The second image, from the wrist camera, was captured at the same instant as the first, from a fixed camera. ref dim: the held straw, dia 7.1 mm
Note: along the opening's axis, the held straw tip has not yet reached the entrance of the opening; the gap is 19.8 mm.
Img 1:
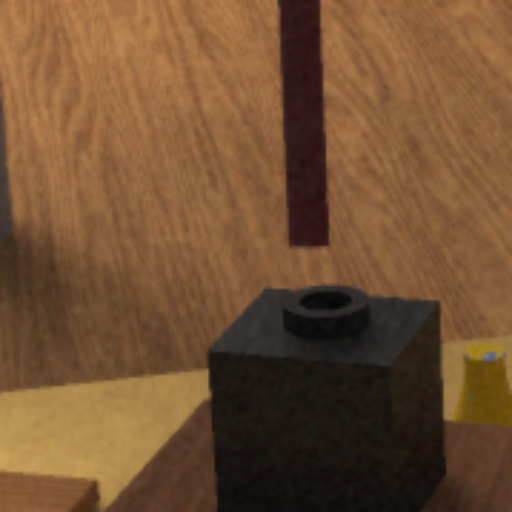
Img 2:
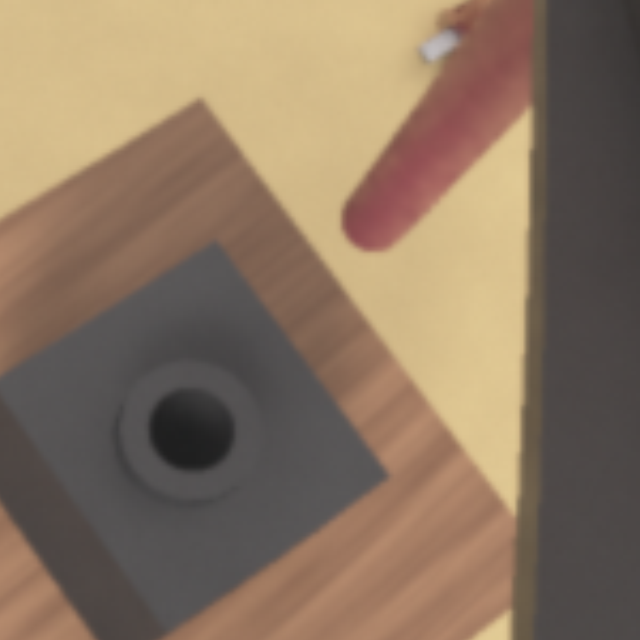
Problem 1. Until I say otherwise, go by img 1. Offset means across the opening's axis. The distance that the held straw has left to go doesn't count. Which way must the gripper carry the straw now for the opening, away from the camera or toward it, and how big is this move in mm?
Away from the camera, 24 mm.
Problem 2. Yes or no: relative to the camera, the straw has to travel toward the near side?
No
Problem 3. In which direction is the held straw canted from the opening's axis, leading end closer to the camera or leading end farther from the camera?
closer
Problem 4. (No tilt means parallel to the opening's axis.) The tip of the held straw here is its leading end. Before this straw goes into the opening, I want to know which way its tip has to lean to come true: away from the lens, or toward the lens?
Away from the lens
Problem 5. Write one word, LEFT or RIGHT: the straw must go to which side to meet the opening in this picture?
RIGHT
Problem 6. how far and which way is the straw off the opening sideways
2 mm left
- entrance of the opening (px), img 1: [325, 300]
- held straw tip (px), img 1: [309, 245]
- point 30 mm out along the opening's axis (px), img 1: [317, 143]
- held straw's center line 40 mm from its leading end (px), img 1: [299, 10]
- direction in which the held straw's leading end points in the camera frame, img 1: [0.04, 0.99, 0.12]
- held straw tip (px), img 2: [373, 219]
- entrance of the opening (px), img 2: [191, 429]
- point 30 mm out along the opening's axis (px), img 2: [251, 358]
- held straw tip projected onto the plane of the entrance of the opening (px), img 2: [327, 276]
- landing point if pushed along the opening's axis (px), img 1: [314, 352]
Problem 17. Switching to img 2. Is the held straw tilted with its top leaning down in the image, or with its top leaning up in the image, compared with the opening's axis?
down
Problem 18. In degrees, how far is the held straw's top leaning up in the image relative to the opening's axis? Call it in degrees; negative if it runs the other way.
-10
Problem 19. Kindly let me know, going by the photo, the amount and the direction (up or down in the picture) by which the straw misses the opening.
Up, 18 mm
